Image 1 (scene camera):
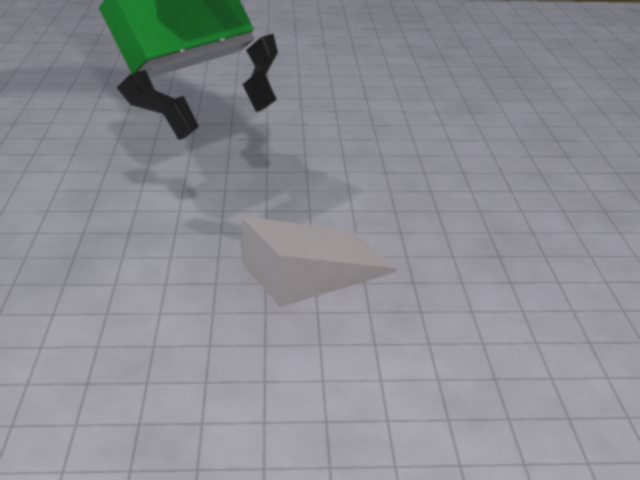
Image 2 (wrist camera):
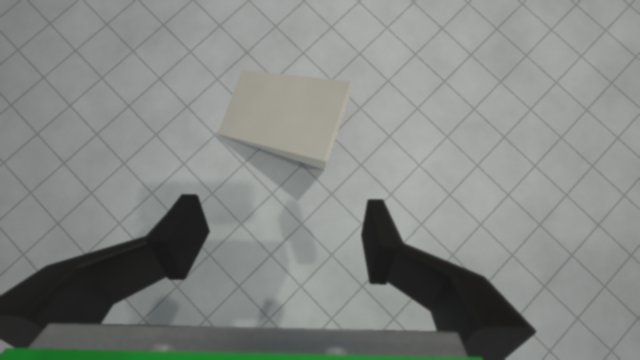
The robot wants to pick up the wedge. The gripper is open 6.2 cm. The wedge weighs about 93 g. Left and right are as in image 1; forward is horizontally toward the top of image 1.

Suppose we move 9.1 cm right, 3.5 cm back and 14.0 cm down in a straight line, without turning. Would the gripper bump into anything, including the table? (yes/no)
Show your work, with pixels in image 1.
Path of the gripper's tip: (229, 119) to (356, 323)
Height above the table: 9.3 cm to -4.8 cm
After 6.4 cm, a finger hits the wedge at (242, 217).
Answer: yes
